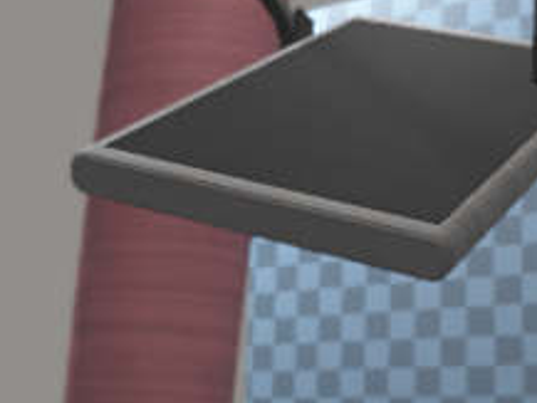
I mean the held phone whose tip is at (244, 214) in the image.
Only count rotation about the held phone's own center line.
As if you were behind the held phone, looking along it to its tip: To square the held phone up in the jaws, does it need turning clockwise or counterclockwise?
clockwise

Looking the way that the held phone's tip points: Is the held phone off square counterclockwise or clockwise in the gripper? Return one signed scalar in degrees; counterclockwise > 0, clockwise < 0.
18

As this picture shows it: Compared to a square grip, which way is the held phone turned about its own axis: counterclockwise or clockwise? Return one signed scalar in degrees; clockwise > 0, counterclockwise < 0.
18

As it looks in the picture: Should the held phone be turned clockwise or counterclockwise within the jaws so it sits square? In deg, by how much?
18° counterclockwise
